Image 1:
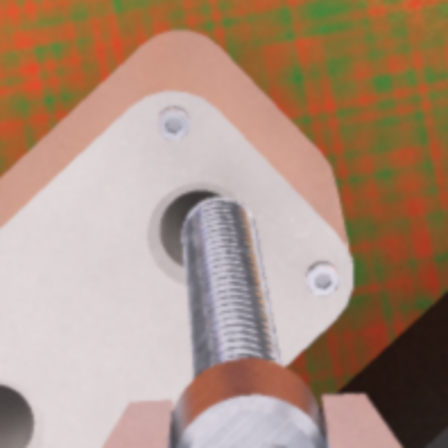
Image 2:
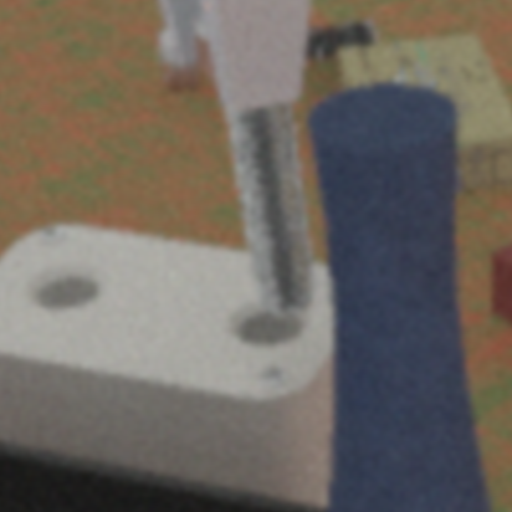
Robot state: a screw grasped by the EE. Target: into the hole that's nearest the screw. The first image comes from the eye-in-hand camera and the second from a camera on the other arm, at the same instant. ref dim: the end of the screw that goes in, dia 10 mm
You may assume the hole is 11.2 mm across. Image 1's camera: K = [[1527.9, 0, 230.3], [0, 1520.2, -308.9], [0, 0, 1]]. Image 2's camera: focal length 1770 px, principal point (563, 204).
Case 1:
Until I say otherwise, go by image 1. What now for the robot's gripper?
Swing the screw's back end 3.6° left and 3.6° closer to the camera, pivoting on its tip. Move the screw 0.0025 m left and 0.0026 m farther from the camera. Then slide it straight in.
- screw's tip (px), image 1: (219, 231)
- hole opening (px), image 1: (200, 235)
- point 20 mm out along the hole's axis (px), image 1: (197, 297)
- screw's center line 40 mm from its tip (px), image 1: (241, 396)
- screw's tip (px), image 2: (287, 298)
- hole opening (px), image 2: (270, 321)
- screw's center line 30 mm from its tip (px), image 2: (264, 148)
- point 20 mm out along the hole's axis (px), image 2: (259, 219)
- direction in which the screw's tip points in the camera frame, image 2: [0.03, 0.82, 0.57]
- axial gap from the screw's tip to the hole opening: 0.0053 m
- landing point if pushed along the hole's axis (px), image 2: (290, 324)
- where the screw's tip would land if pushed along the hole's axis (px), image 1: (219, 216)
